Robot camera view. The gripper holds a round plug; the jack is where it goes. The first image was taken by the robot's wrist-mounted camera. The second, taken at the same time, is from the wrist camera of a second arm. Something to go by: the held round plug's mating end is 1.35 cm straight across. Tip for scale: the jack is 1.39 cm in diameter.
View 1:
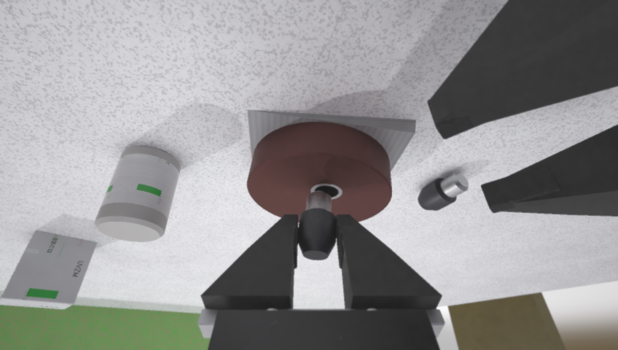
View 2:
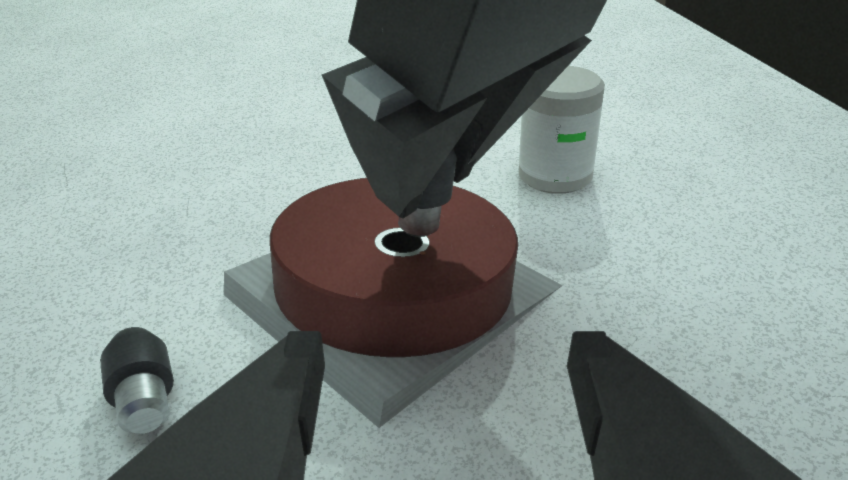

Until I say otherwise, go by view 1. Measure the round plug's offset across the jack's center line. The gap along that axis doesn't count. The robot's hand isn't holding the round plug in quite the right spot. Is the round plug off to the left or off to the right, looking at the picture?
It's off to the left.
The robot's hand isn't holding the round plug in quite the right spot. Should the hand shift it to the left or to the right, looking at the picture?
It should shift it to the right.
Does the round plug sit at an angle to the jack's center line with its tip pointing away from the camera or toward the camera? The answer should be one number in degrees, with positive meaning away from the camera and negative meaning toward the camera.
4
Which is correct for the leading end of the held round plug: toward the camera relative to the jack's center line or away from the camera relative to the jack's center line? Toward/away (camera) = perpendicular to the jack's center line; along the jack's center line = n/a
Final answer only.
toward
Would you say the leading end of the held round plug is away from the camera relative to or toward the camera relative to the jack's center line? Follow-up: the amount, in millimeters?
toward, 3.6 mm
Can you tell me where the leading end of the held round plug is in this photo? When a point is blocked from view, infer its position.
[319, 195]
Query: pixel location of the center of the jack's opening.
[326, 191]
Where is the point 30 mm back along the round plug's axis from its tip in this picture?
[316, 247]
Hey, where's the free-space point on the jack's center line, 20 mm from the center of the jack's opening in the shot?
[324, 224]
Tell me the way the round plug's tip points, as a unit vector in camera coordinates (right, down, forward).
[0.08, -0.80, 0.60]
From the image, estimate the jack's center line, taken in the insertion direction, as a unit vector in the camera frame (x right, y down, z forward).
[0.09, -0.83, 0.54]
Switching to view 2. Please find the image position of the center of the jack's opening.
[402, 241]
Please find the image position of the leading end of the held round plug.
[418, 229]
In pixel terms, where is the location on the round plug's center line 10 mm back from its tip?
[420, 203]
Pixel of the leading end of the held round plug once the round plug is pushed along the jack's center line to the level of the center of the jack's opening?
[417, 241]
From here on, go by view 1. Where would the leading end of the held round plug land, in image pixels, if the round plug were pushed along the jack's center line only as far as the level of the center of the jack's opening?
[320, 188]
